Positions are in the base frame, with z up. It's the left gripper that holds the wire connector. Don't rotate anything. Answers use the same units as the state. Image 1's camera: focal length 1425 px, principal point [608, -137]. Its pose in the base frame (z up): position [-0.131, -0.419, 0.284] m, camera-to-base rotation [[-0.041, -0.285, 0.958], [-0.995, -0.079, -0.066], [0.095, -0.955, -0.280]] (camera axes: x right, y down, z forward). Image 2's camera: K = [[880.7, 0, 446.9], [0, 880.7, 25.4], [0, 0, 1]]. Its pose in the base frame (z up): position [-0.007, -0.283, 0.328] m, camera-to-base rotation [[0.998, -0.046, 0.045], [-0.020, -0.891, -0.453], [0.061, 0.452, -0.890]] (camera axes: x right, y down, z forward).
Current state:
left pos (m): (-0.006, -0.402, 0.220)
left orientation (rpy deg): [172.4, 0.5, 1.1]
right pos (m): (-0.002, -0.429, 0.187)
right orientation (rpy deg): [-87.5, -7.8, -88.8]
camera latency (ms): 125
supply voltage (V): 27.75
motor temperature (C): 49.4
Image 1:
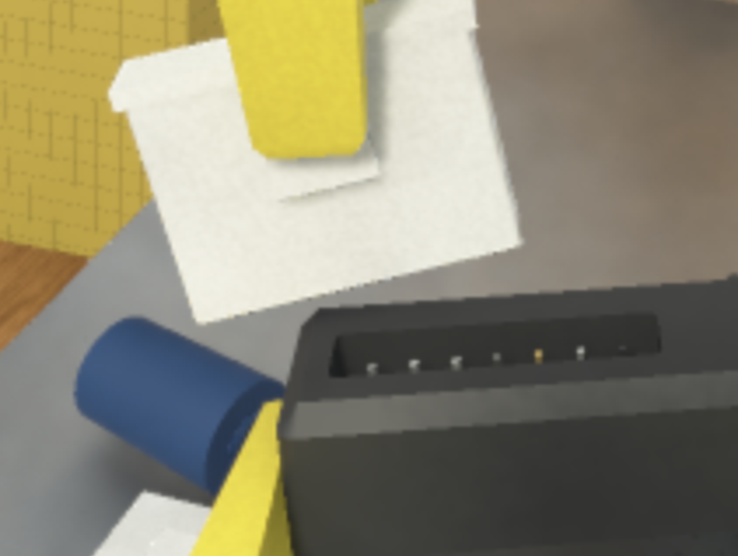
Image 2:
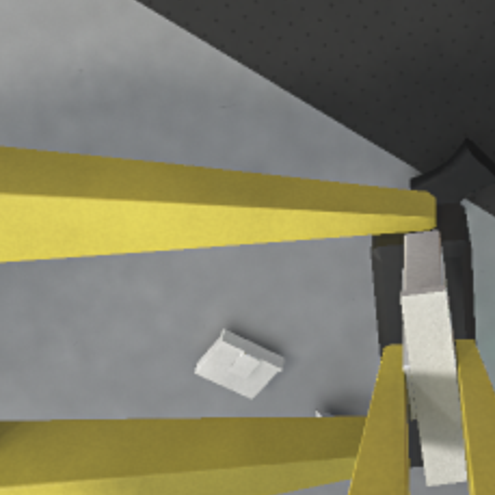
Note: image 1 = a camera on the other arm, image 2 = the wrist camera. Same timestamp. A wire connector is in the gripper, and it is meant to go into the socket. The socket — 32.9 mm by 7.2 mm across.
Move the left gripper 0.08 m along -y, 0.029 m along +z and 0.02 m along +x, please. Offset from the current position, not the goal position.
(0.020, -0.080, 0.029)
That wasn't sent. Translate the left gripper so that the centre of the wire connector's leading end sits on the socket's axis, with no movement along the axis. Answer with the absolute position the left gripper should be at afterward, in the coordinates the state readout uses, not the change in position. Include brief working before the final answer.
Now at (-0.006, -0.402, 0.220)
Move by (-0.002, -0.013, 0.002)
x: -0.006 - 0.002 = -0.008
y: -0.402 - 0.013 = -0.415
z: 0.220 + 0.002 = 0.222
Answer: (-0.008, -0.415, 0.222)
